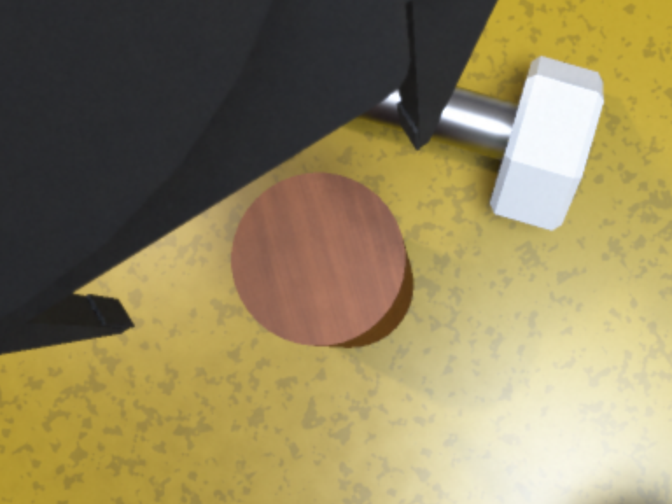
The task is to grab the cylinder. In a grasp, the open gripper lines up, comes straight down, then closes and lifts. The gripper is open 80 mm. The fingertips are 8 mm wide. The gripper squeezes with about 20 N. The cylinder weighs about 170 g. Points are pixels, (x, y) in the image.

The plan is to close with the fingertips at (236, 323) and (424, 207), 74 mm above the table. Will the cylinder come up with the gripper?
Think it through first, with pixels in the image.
Way in: clear.
The fingers overlap it by 44 mm from their tips.
Width at the pads: 54 mm
Once gripped, the pads press on it head-on.
Weight: about 170 g
Center of mass: (336, 273), 2 mm horizontally from the middle of where it's gripped
The pads can hold that.
Answer: Yes
